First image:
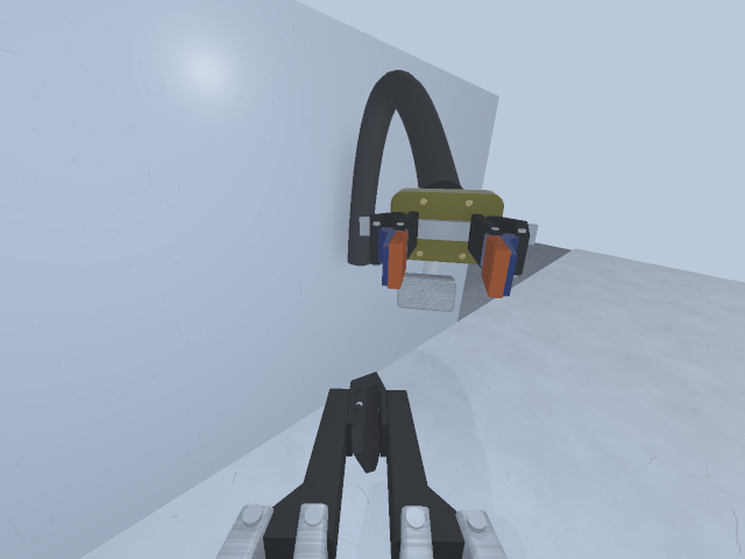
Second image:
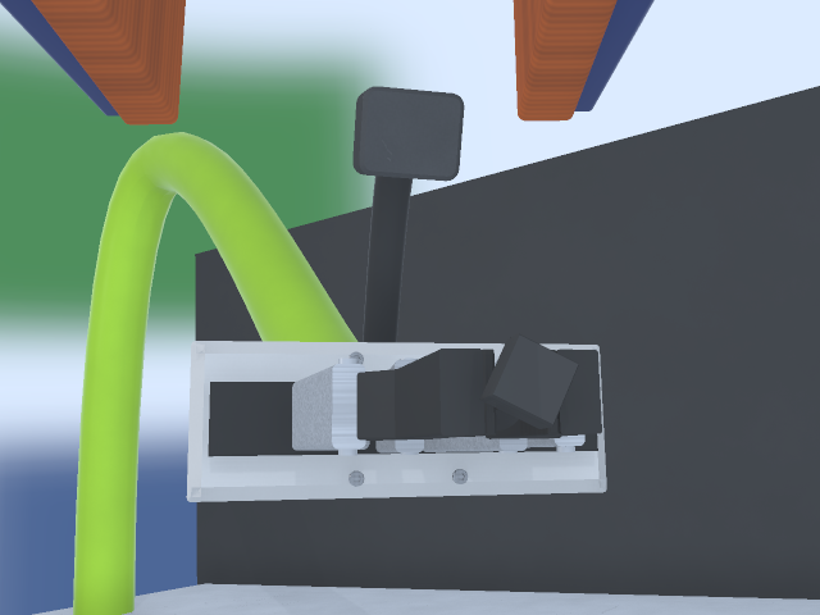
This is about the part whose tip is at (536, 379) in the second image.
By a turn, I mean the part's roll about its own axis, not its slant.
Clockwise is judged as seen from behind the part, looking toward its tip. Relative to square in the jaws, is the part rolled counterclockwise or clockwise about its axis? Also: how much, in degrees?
26 degrees counterclockwise
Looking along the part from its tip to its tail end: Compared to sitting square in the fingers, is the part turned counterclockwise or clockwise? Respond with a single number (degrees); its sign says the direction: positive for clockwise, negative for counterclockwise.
26
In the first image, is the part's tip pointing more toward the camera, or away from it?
Away
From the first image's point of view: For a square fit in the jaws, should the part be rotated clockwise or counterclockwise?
Clockwise
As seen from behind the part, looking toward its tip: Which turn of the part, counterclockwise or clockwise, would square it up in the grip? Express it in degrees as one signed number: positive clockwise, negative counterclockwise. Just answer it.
26
